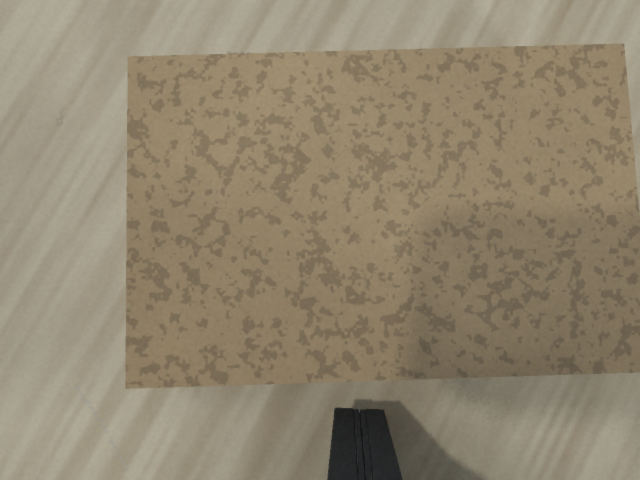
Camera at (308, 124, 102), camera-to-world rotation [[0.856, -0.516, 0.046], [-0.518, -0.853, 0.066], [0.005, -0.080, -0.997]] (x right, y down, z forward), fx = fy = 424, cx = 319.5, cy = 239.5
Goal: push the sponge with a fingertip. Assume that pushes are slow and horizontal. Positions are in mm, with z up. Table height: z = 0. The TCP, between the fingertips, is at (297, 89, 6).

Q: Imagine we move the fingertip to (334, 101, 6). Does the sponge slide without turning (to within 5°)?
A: No

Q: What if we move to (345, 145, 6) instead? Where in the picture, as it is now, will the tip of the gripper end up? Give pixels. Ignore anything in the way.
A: (404, 114)

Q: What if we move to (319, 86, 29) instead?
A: (487, 438)

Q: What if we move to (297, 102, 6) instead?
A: (326, 384)

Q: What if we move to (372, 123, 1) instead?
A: (540, 140)

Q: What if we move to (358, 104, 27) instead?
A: (612, 224)

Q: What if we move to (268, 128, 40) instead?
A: (59, 393)
